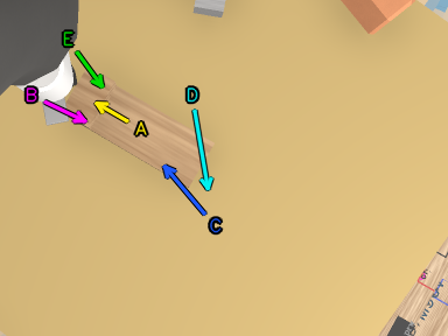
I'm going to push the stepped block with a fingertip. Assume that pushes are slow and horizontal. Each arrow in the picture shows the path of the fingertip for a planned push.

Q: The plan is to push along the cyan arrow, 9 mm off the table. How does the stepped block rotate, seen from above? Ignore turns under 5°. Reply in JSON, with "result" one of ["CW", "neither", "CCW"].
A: {"result": "CW"}
